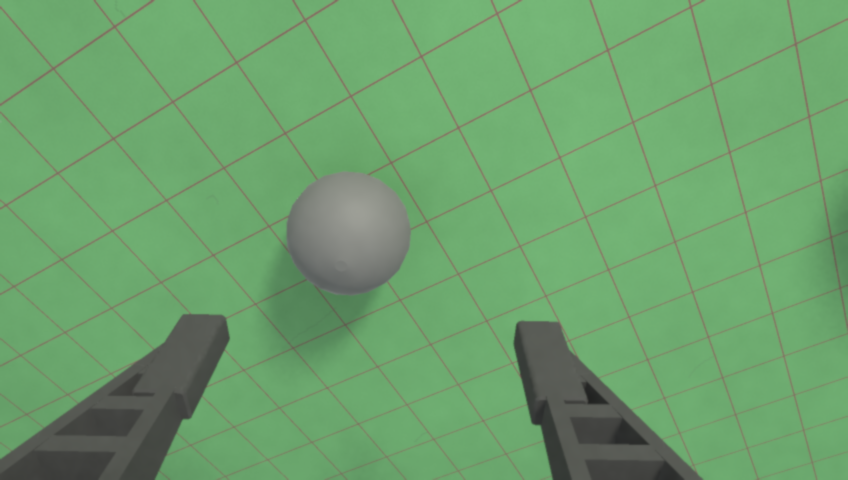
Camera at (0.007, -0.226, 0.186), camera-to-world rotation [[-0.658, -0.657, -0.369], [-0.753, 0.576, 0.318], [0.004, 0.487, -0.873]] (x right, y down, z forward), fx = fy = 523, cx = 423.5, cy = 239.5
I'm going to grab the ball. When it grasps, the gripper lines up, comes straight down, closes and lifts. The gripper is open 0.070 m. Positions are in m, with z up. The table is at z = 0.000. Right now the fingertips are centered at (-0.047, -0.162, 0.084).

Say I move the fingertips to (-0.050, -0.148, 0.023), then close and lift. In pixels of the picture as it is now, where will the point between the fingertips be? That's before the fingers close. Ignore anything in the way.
(363, 248)

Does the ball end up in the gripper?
Yes

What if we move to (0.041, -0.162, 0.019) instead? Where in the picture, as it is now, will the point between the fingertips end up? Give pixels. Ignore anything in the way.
(181, 9)

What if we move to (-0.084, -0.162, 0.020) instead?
(454, 280)

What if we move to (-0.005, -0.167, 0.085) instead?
(253, 206)

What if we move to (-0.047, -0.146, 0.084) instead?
(325, 363)

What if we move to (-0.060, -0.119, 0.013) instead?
(330, 293)

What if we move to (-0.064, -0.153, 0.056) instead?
(396, 321)

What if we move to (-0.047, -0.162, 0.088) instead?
(368, 342)
